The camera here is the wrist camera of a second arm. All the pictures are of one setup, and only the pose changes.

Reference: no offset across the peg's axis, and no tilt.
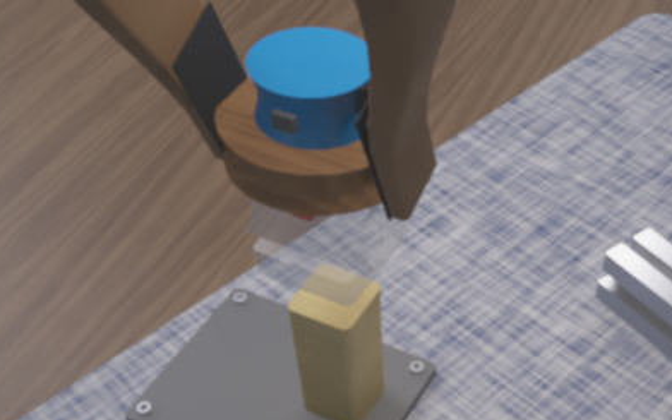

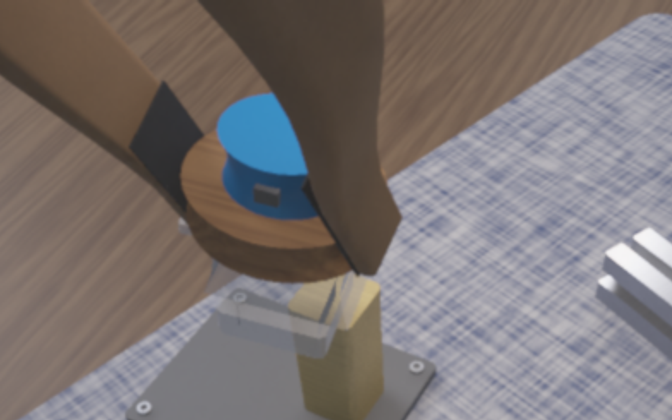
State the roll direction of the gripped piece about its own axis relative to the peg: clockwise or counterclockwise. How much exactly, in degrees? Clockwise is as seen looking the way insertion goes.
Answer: 14 deg counterclockwise
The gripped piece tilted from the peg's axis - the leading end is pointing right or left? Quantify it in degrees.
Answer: 6 deg left
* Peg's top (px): (334, 296)
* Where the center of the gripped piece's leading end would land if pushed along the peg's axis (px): (290, 325)
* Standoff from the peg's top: 6.7 mm

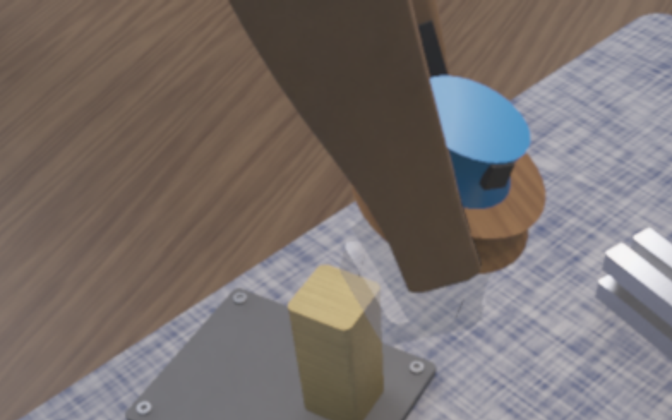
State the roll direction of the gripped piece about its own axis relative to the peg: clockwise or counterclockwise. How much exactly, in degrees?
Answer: 34 deg clockwise
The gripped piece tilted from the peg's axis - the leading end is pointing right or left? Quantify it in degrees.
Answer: 15 deg left
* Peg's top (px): (334, 296)
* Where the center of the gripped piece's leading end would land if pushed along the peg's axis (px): (407, 318)
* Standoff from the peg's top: 7.8 mm

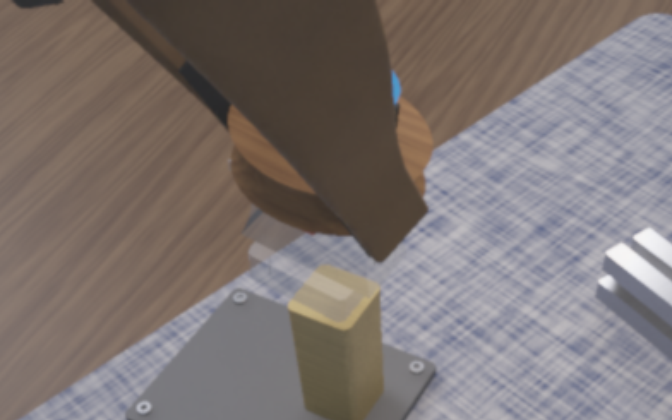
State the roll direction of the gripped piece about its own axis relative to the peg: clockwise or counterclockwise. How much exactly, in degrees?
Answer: 1 deg clockwise
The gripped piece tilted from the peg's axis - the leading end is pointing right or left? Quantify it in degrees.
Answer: 7 deg left
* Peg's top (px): (334, 296)
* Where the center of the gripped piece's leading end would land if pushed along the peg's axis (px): (327, 305)
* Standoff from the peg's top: 13.4 mm

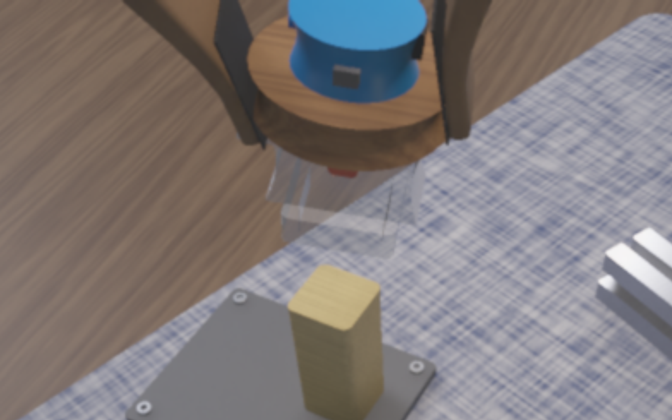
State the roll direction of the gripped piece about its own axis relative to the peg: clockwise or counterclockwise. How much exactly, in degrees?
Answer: 20 deg counterclockwise
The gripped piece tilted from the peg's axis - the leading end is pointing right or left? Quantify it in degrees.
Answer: 6 deg left
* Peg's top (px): (334, 296)
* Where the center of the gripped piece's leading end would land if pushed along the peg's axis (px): (350, 276)
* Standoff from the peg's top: 22.0 mm

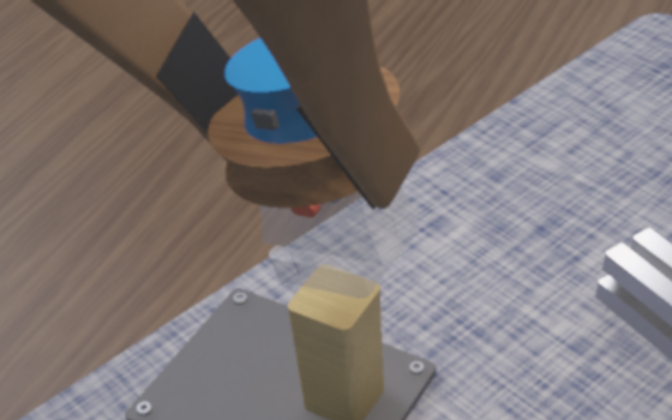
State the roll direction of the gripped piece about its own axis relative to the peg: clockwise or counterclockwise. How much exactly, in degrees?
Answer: 1 deg clockwise
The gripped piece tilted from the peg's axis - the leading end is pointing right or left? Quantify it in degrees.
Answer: 11 deg right
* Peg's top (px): (334, 296)
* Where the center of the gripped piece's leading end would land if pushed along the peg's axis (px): (350, 293)
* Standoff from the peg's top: 13.7 mm

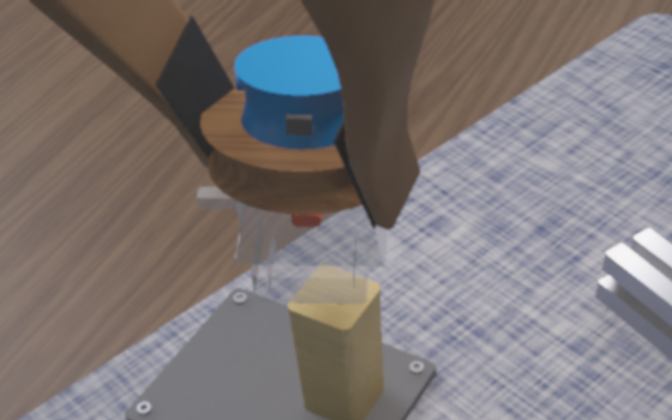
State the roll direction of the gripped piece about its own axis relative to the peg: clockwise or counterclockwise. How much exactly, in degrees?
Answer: 28 deg counterclockwise
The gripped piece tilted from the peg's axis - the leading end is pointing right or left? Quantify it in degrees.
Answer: 3 deg left
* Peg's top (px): (334, 296)
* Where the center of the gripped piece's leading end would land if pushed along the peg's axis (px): (318, 304)
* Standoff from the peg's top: 13.2 mm
